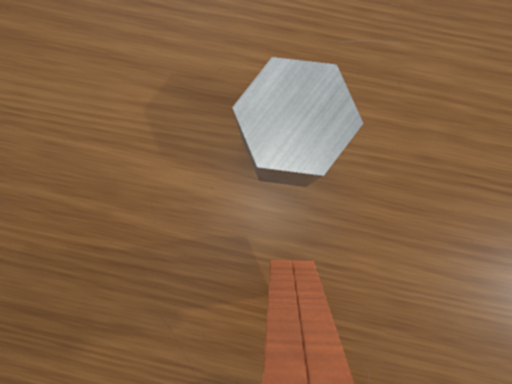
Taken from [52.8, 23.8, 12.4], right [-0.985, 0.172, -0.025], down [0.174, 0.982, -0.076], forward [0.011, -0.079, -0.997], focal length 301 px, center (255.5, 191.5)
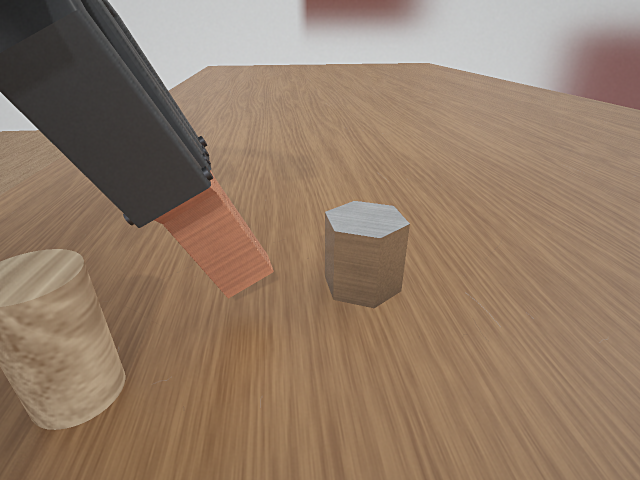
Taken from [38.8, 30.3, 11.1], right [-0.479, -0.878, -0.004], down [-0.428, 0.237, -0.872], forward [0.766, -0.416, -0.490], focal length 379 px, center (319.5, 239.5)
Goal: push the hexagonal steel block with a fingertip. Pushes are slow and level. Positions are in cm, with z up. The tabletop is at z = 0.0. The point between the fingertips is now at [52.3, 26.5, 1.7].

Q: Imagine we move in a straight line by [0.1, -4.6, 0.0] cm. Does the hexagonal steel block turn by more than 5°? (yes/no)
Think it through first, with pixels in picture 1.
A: The push goes from [290, 287] to [265, 160].
In picture 1, it goes mostly up.
The center of mass is at [291, 132].
The push's line passes left of the center of mass.
Pushing up, left of the center of mass, turns it clockwise.
Answer: yes

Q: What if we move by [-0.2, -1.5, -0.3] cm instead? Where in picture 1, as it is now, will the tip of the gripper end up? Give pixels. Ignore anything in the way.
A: [287, 241]

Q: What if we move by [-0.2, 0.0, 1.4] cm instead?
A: [301, 298]
